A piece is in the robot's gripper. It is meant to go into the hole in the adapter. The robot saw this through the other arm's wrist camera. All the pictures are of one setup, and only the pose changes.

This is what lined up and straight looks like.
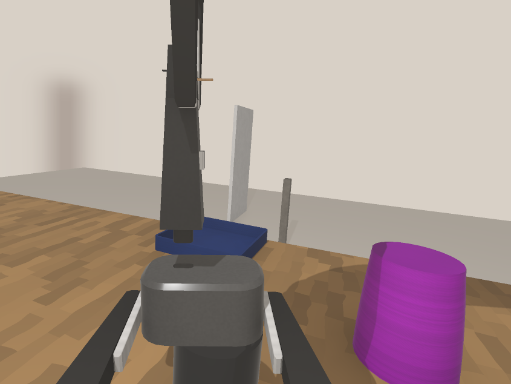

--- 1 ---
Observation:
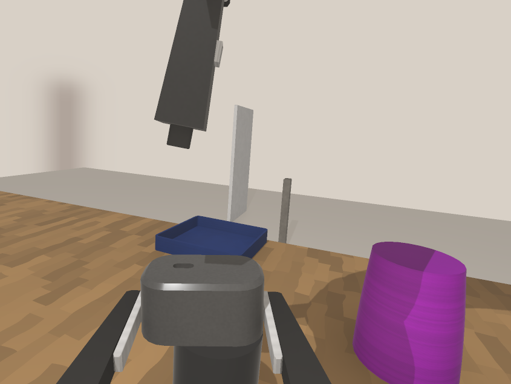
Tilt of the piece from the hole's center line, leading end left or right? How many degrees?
11° left
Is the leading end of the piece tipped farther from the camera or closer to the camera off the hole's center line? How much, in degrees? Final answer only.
2° closer

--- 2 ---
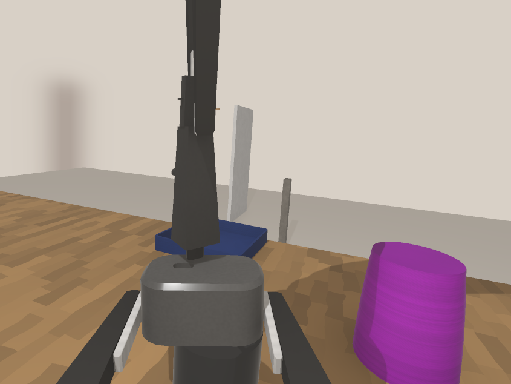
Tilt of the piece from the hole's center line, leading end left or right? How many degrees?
0°
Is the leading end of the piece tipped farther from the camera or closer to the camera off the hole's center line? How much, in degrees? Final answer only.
0°

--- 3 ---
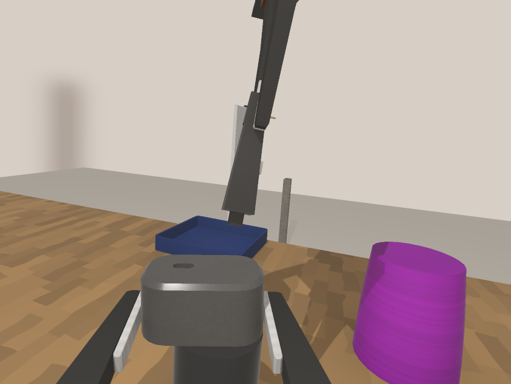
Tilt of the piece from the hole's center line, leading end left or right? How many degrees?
11° left
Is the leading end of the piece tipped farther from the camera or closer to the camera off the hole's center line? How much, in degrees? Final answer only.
18° closer
